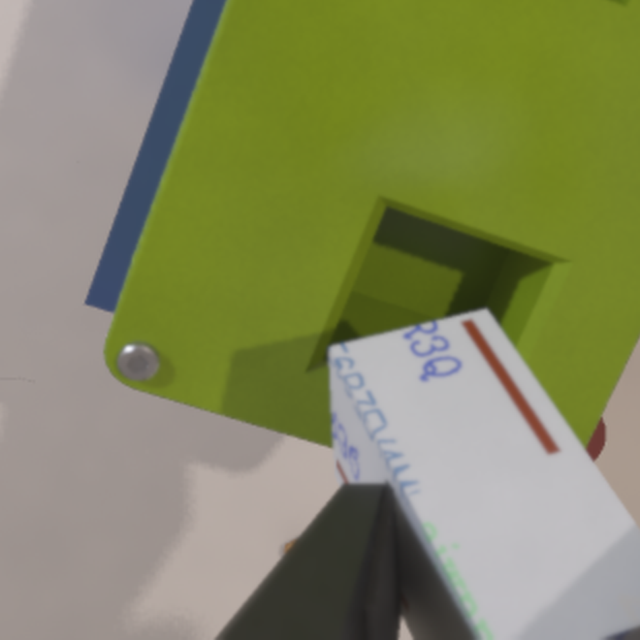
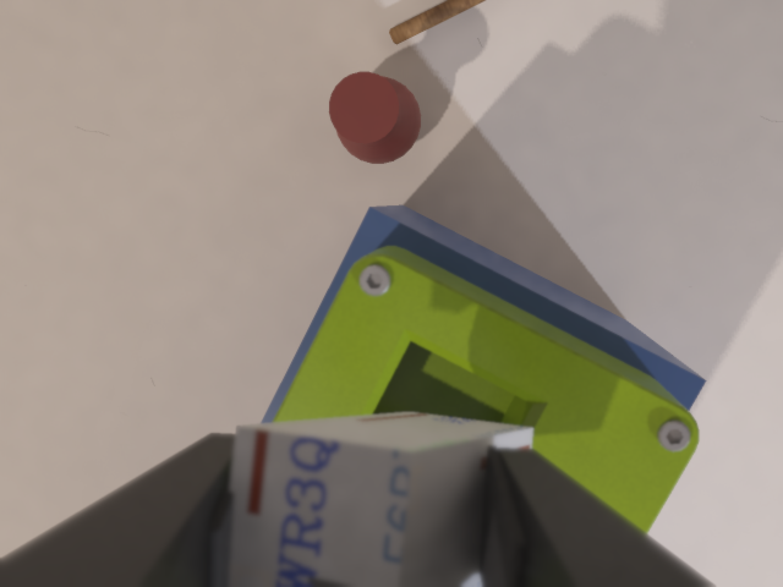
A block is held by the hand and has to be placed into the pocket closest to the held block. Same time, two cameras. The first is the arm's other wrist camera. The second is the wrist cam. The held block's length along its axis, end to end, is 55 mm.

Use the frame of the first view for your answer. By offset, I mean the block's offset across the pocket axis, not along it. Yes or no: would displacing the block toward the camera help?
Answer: No
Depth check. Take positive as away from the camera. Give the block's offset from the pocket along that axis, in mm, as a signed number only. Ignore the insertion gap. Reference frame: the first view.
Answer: -1.9
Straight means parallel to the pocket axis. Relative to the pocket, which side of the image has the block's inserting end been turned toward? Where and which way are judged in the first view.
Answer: Left
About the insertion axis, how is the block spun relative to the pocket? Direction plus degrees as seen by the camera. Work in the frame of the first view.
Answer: CCW 24°
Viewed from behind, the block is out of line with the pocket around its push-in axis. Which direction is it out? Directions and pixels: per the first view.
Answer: Counterclockwise
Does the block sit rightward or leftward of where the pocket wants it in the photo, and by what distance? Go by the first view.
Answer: Leftward, 4.9 mm
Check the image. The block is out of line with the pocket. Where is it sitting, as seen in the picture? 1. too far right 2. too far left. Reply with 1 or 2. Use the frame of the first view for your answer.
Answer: 2
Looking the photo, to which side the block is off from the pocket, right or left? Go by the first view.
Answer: Left
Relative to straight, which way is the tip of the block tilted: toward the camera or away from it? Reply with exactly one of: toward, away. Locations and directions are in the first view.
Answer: toward
